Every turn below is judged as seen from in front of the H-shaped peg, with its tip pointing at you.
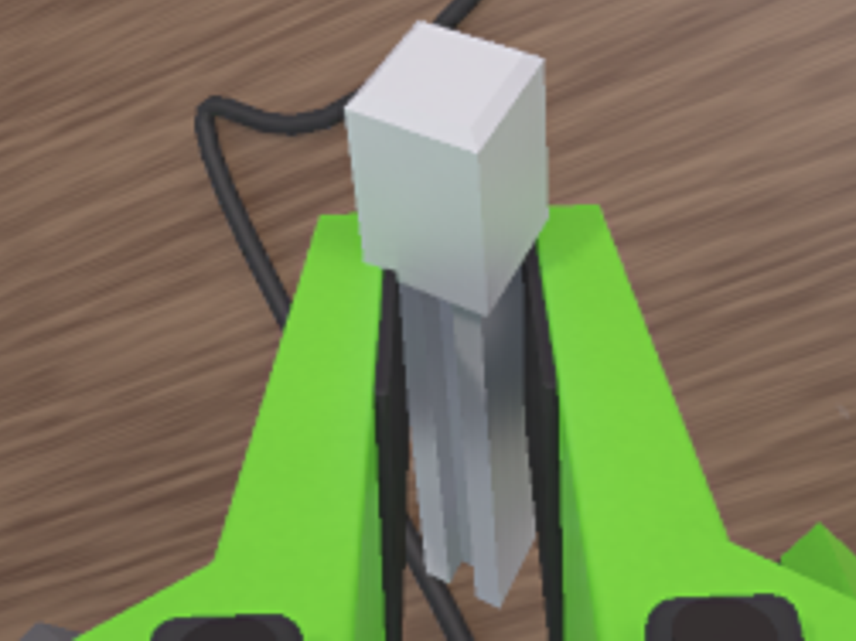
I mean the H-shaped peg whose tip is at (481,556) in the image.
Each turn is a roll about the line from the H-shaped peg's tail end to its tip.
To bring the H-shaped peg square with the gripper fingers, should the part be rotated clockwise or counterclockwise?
Clockwise
